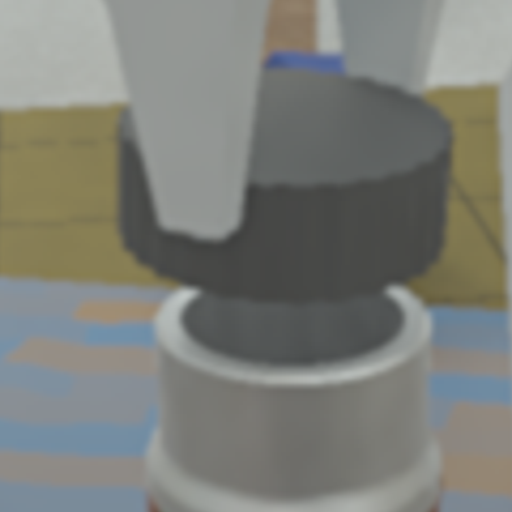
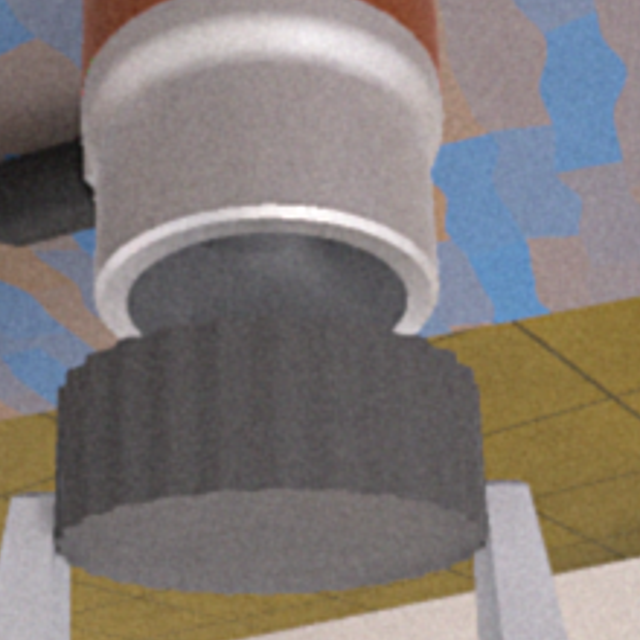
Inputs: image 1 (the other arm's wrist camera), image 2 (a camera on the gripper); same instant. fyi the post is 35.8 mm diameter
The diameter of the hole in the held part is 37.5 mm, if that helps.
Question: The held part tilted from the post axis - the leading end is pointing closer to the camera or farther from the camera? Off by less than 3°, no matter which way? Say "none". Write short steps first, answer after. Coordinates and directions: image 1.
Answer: If it were straight, the held part would be seen about 68° from end-on
It's seen about 66° from end-on
Its tail end leans 68 - 66 = 2° closer to the camera, so its leading end points farther from the camera
So: none

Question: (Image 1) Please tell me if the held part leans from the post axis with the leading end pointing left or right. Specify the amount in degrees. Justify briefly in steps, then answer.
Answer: Leading end at (281, 231)
10 mm back along its center line: (283, 159)
If it were straight, that would be at (280, 158)
The difference has a component of 3.3 px right
At about 7.94 px/mm, that's 3.3 / 7.94 = 0.4 mm
Its tail end leans asin(0.4 / 10) = 2° that way, so its leading end points left
So: 2° left

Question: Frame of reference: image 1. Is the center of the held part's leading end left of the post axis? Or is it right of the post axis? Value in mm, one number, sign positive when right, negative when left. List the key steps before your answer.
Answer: Leading end at (281, 231), post at (292, 315)
Gap along the axis ≈ 11.5 mm
Pushed straight on, it lands at (281, 313)
Its miss has a component of 10.7 px left
Scale that way ≈ 7.69 px/mm
Offset = 10.7 / 7.69 = 1.4 mm
So: -1.4
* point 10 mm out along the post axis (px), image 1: (291, 244)
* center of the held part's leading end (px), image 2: (268, 405)
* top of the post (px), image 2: (267, 309)
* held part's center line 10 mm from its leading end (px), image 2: (270, 500)
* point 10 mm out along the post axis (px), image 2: (270, 397)
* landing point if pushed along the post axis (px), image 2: (266, 302)

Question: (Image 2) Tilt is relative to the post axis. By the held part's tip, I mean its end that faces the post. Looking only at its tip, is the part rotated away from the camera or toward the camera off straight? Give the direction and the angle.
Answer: Toward the camera, 3°

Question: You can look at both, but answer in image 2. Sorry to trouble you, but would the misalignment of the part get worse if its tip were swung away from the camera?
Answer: No
